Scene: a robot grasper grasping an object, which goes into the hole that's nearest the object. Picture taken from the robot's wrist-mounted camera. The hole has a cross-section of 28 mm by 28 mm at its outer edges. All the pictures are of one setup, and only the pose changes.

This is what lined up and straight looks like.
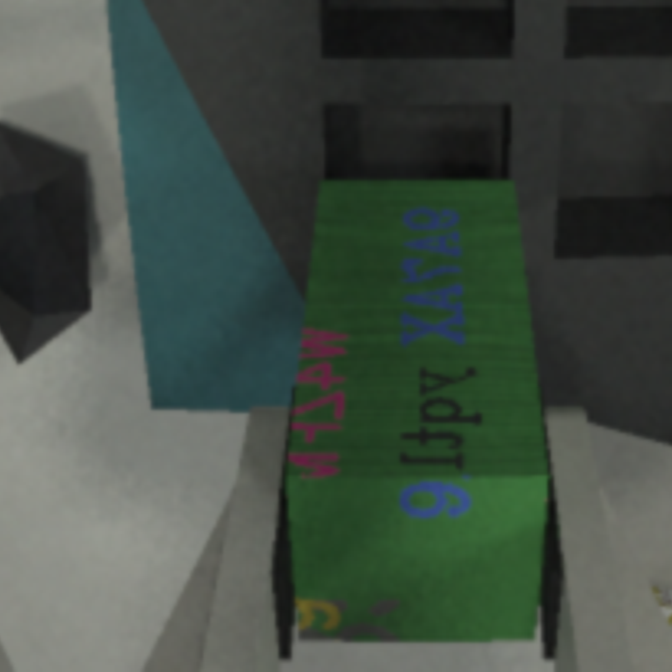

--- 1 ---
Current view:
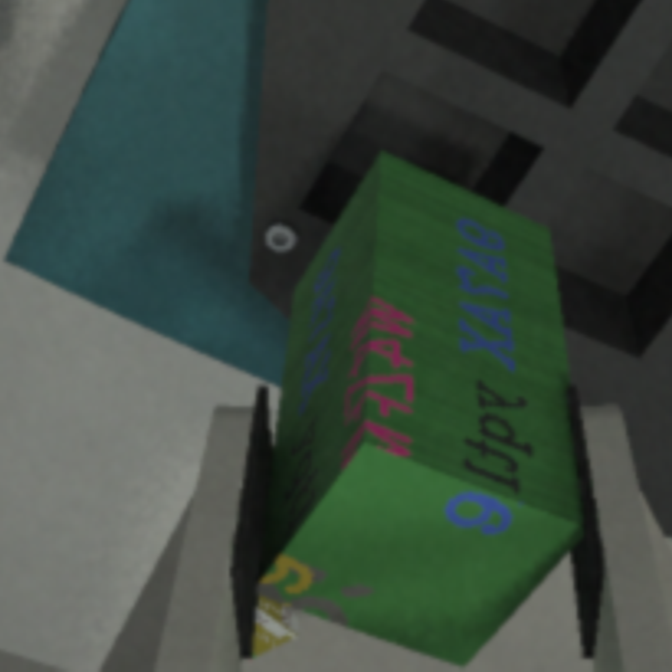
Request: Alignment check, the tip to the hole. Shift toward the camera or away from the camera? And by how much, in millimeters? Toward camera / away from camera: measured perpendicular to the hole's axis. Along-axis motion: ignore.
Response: 0.1 mm away
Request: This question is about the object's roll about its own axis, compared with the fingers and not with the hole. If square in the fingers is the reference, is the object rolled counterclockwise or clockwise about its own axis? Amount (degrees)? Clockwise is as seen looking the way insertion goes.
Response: 29° clockwise
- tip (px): [420, 260]
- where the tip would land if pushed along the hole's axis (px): [420, 178]

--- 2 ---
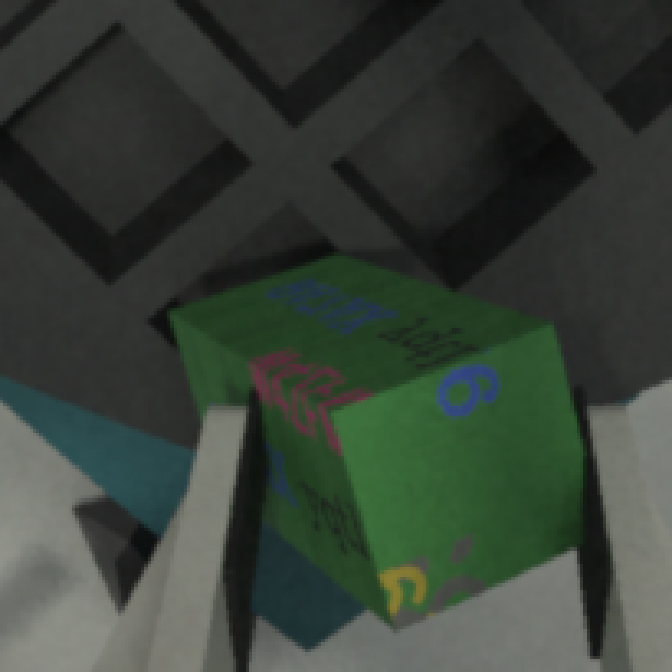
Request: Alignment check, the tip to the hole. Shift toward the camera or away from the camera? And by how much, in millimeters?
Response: 2.7 mm toward
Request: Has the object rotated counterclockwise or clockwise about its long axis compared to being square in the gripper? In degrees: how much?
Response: 15° counterclockwise
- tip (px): [279, 367]
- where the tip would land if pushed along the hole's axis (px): [274, 342]

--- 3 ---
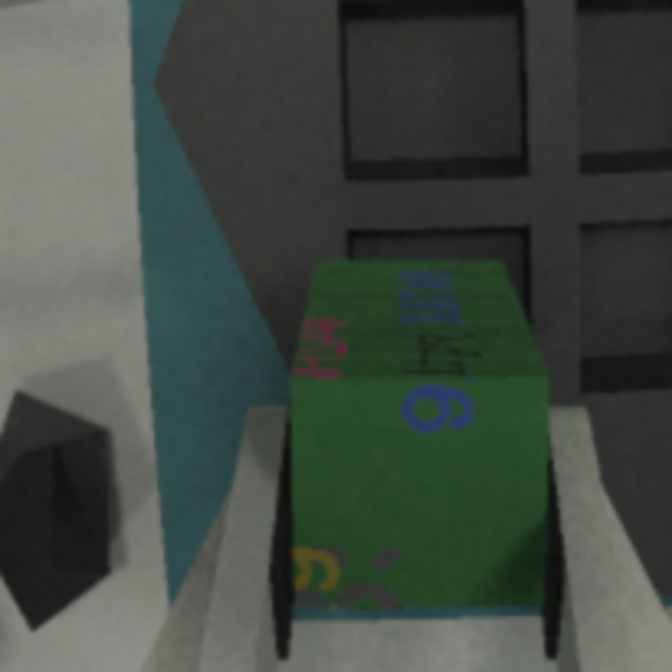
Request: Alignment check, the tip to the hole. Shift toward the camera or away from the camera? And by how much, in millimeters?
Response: 0.5 mm toward
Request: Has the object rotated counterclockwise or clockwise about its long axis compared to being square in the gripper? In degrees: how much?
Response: 0°
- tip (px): [409, 348]
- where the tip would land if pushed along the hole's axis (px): [411, 318]

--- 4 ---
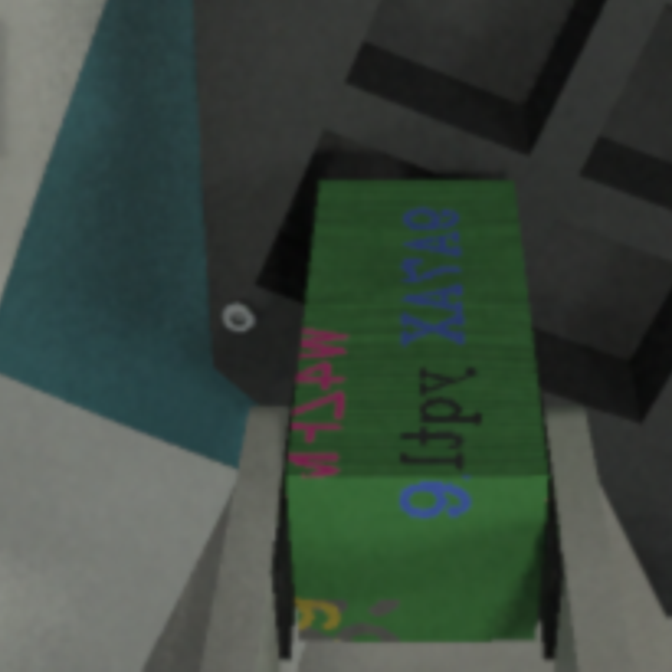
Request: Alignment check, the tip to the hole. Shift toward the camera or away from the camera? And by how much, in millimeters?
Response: 1.3 mm away
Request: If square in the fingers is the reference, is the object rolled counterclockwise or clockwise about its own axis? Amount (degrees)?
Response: 0°
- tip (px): [417, 259]
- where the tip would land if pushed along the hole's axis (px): [418, 240]

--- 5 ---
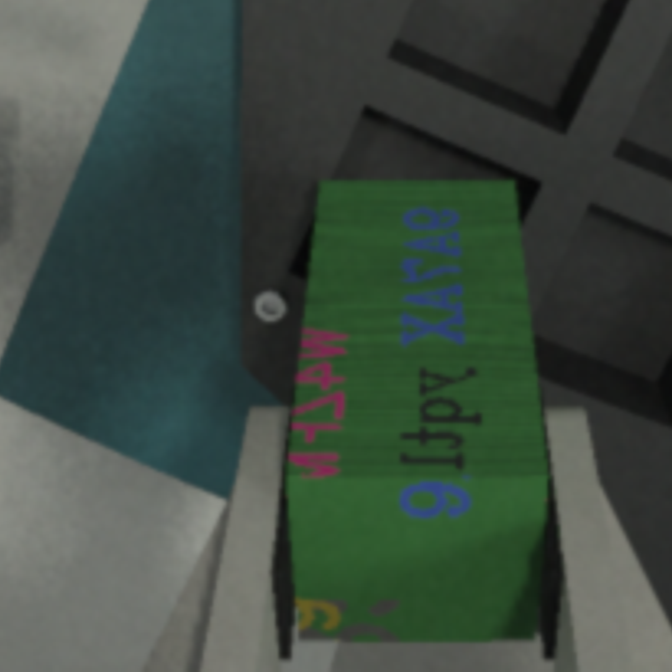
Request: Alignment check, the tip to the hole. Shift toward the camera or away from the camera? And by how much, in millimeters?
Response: 2.2 mm toward
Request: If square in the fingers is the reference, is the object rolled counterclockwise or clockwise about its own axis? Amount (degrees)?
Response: 0°
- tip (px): [417, 259]
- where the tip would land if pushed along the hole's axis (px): [417, 243]

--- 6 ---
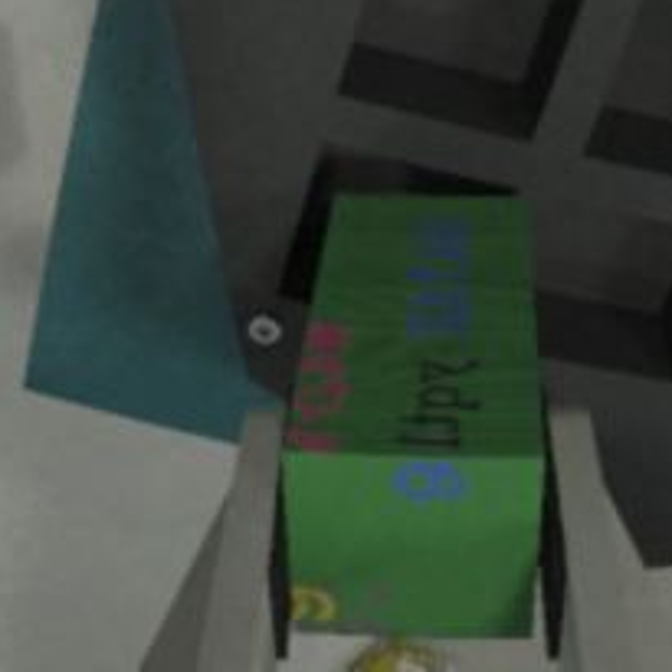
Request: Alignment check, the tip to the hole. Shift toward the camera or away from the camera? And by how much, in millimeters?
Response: 1.5 mm toward
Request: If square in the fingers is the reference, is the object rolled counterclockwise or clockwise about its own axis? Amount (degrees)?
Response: 0°
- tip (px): [430, 278]
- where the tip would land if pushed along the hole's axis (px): [429, 253]

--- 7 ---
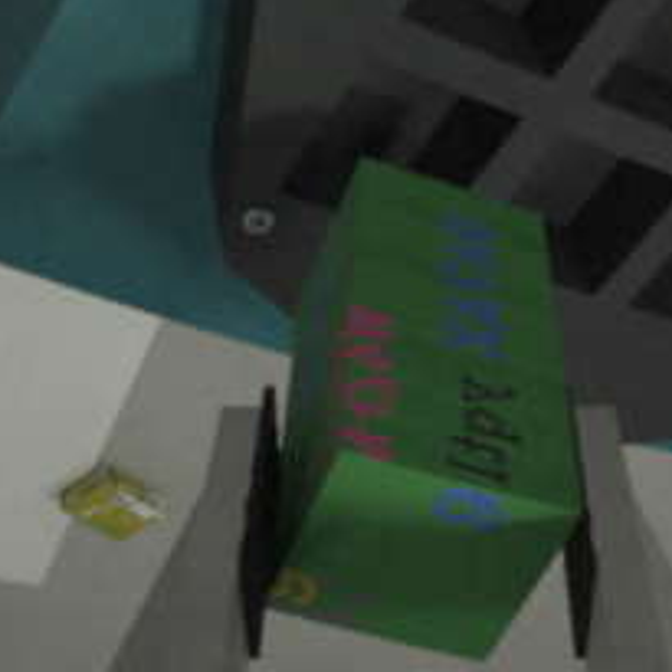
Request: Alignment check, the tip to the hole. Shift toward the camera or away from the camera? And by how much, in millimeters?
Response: 0.7 mm away
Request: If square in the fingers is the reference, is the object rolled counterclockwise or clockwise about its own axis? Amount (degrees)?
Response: 21° clockwise
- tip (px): [417, 259]
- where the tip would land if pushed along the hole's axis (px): [386, 156]
